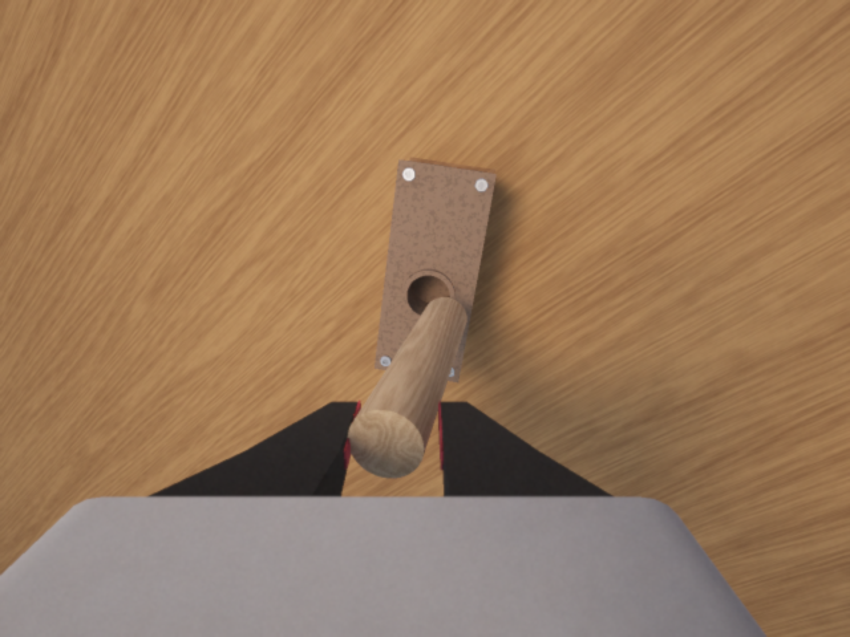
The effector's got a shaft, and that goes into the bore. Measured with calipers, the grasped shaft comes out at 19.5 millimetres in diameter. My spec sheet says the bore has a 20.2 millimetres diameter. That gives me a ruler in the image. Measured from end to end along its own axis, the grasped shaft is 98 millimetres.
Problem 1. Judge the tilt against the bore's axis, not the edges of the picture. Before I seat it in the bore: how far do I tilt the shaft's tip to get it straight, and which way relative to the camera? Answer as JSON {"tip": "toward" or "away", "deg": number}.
{"tip": "away", "deg": 2}

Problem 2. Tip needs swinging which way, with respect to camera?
Away from the camera.

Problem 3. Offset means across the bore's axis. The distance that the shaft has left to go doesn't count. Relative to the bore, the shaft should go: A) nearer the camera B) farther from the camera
A

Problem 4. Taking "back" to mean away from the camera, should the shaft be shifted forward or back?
forward

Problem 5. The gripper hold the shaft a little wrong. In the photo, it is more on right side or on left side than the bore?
Right side

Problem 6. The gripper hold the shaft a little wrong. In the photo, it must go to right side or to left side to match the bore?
Left side

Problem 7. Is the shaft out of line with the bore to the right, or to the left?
right

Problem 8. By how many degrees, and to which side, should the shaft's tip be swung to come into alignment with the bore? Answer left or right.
5 degrees, left

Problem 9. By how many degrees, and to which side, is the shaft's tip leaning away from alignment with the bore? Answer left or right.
5 degrees, right
